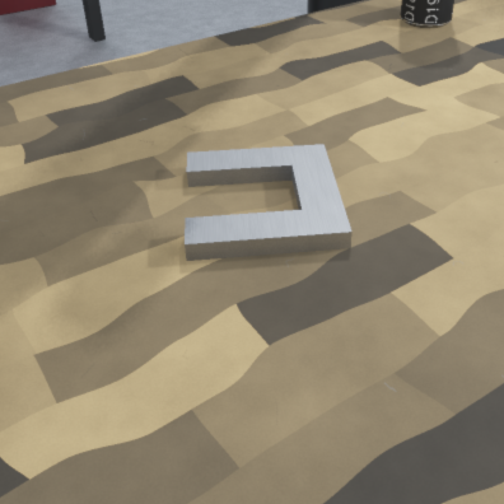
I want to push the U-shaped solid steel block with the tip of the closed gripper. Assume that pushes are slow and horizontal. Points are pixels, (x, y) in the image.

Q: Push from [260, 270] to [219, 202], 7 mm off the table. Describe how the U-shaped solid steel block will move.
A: It slides, and turns clockwise by about 35° (seen from above).
